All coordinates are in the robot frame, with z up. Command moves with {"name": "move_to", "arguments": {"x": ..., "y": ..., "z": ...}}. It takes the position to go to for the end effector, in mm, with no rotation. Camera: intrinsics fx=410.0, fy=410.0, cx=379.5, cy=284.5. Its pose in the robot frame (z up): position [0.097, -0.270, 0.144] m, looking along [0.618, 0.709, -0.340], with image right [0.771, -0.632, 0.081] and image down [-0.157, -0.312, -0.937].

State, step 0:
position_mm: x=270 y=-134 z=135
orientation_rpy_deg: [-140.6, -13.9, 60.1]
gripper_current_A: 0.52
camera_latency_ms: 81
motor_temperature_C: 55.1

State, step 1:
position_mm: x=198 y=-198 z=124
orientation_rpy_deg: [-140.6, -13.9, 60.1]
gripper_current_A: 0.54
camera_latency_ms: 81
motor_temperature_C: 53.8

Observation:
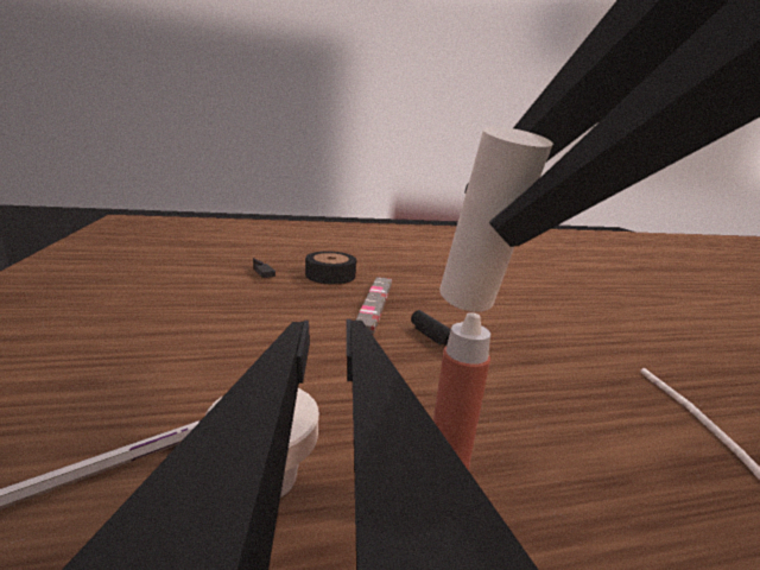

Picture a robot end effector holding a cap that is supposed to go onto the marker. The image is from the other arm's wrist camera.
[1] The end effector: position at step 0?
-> x=270 y=-134 z=135
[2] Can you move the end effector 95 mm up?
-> {"name": "move_to", "arguments": {"x": 198, "y": -198, "z": 219}}
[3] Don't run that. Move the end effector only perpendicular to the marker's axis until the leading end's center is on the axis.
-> {"name": "move_to", "arguments": {"x": 199, "y": -201, "z": 124}}
